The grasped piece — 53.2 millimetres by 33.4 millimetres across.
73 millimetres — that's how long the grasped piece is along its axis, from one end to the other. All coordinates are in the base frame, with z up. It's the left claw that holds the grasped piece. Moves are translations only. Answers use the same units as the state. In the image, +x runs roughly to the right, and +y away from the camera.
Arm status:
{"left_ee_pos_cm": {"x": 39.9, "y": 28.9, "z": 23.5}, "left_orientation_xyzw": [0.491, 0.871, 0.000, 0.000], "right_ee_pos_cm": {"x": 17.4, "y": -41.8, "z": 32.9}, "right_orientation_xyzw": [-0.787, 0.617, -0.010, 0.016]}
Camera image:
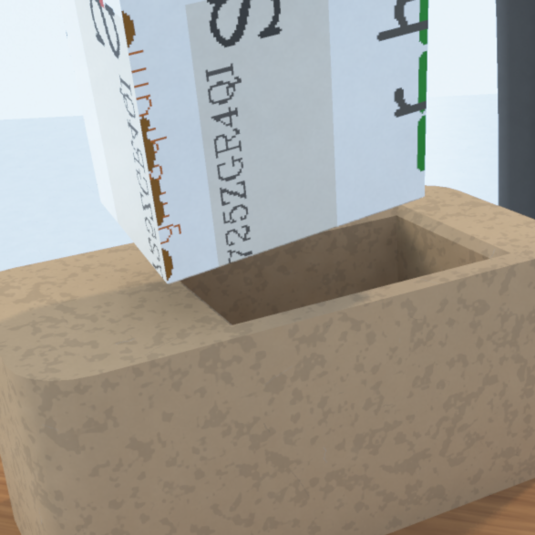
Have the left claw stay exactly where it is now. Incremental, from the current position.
{"x": 0.0, "y": 0.0, "z": 0.0}
